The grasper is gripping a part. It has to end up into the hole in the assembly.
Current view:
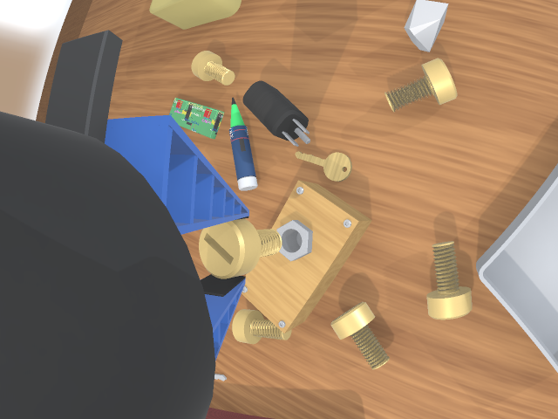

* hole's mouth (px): [291, 240]
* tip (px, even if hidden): [271, 241]
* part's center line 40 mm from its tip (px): [227, 247]
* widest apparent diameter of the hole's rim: 24 px
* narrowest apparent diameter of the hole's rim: 21 px
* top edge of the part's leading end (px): [270, 230]
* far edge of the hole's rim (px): [281, 242]
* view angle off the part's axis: 33°
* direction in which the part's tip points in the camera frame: [0.53, 0.02, 0.85]
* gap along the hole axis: 29 mm
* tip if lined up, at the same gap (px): [267, 244]
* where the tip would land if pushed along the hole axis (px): [294, 238]
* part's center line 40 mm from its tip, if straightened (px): [227, 247]
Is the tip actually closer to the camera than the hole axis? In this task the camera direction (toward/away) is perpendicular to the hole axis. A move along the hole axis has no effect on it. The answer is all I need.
yes
